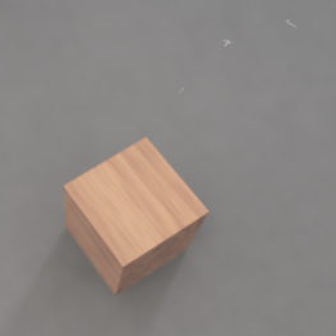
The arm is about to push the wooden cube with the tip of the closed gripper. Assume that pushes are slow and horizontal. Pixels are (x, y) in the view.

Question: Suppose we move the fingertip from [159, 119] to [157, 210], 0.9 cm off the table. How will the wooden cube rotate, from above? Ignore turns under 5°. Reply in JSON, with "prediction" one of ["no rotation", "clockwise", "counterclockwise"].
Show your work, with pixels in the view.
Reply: In the view, it goes mostly down.
The center of mass is at [130, 219]. Projected to the push's height, it's at [128, 228].
The push's line passes right of the center of mass.
Pushing down, right of the center of mass, turns it clockwise.
Answer: {"prediction": "clockwise"}
